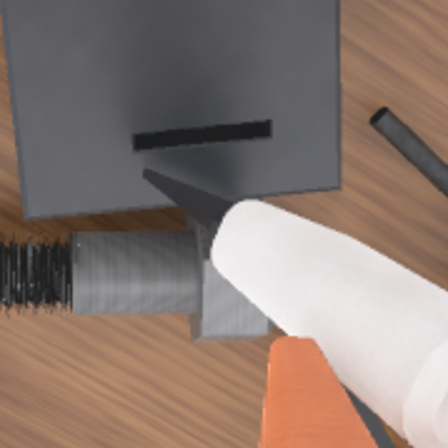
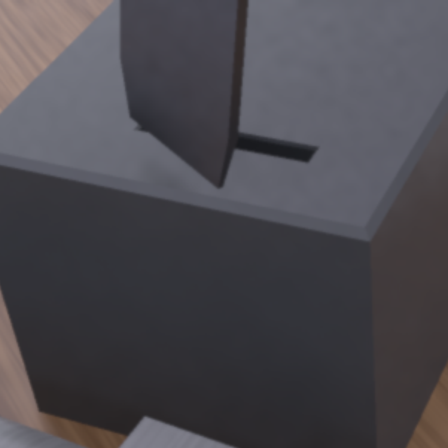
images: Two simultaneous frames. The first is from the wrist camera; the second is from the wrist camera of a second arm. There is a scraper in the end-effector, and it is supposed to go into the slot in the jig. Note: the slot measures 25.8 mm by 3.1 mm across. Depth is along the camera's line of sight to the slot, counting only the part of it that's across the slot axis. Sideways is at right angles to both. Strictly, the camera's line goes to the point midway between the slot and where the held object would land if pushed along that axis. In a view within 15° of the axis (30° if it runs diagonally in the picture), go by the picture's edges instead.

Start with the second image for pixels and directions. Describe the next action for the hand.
Tilt the scraper's rear end 10° left and 2° closer to the camera, pivoting on its tip. Twist it 29° counterclockwise, as seen from its rear end. Shift the scraper 7 mm right and 6 mm farther from the camera. Then slide it straight in.

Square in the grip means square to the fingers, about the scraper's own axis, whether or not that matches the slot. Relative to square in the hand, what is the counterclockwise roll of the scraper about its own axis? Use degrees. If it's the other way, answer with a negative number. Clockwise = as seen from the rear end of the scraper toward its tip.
-21
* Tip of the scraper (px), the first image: x=192, y=188
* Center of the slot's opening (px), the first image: x=202, y=136
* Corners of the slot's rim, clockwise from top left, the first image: x=133, y=135, x=270, y=121, x=270, y=137, x=134, y=151
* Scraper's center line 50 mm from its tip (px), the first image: x=274, y=246
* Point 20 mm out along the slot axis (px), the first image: x=217, y=167
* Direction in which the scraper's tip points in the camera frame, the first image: [-0.14, -0.23, 0.96]
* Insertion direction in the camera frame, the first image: [-0.02, -0.37, 0.93]
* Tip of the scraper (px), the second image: x=174, y=151
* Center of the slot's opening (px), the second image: x=225, y=138
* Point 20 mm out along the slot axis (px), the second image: x=207, y=2
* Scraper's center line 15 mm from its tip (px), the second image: x=178, y=44
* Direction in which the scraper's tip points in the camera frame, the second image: [-0.11, 0.73, 0.68]
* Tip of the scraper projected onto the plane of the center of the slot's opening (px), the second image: x=178, y=171
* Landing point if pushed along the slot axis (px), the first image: x=190, y=183
